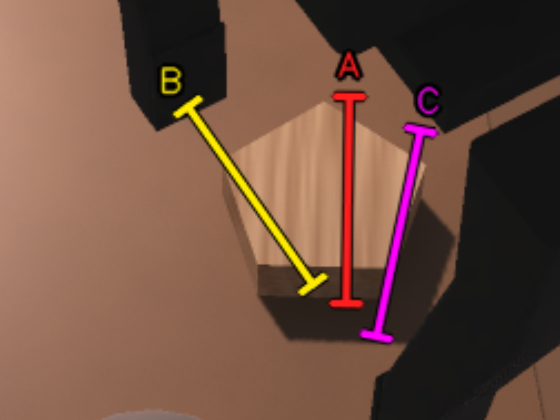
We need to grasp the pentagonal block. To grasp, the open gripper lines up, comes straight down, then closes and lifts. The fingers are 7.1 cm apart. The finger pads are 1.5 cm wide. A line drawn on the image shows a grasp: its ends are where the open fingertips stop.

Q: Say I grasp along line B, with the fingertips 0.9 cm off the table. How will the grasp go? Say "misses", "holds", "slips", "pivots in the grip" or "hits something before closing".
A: hits something before closing
